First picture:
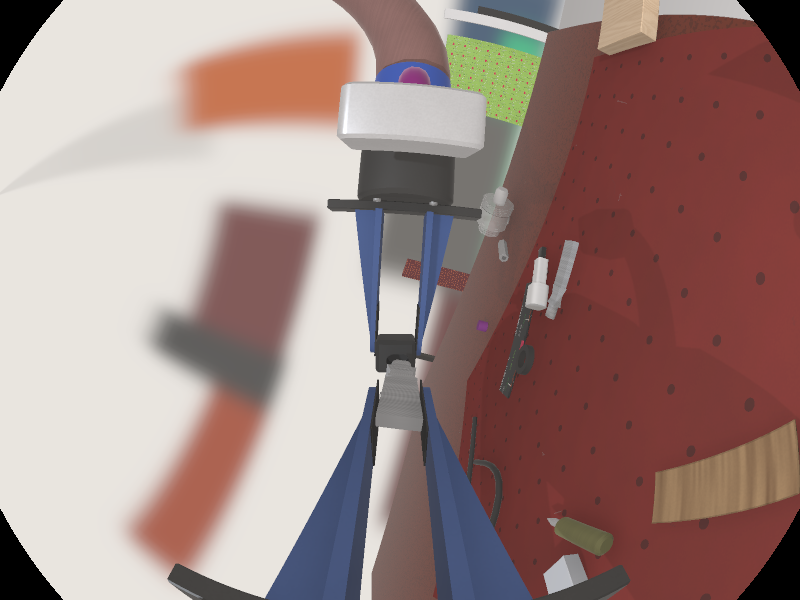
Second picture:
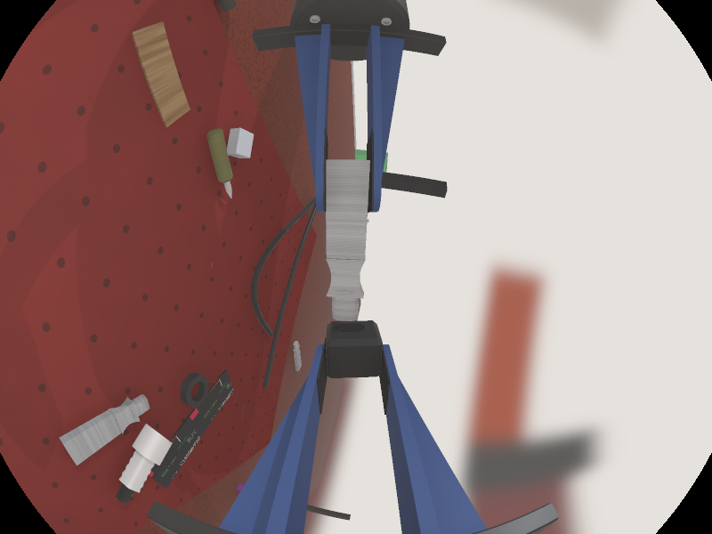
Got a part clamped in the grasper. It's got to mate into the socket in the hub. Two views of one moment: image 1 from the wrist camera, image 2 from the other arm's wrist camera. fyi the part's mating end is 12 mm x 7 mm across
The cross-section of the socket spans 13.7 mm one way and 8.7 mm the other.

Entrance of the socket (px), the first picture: (397, 361)
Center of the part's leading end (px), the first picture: (401, 365)
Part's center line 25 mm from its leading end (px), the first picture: (400, 380)
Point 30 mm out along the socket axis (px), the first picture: (397, 379)
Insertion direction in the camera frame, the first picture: [0.00, -0.09, 1.00]
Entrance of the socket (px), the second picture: (350, 326)
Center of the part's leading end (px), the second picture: (345, 317)
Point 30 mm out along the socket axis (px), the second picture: (350, 265)
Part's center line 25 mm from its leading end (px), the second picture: (345, 265)
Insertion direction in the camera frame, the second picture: [-0.01, 0.96, 0.27]
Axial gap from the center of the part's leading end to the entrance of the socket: 4.5 mm
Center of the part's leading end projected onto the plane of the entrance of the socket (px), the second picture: (345, 325)
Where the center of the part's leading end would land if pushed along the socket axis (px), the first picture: (401, 363)

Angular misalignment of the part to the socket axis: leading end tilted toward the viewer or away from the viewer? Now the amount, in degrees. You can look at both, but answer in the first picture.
0°

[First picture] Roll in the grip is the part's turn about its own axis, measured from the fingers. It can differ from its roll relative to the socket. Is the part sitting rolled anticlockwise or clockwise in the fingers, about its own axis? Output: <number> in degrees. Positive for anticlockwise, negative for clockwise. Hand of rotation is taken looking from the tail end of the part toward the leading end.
-7

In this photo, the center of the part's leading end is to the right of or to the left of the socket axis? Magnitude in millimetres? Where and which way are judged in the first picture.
2.2 mm right

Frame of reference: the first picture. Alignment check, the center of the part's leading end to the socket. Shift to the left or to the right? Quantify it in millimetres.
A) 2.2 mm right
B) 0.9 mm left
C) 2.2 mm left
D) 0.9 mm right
C

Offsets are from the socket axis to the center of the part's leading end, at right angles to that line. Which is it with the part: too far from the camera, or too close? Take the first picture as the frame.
Too far from the camera, 1.0 mm.

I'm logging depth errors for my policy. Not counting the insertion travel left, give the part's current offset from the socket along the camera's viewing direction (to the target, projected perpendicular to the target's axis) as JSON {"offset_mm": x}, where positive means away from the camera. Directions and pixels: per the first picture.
{"offset_mm": 1.0}
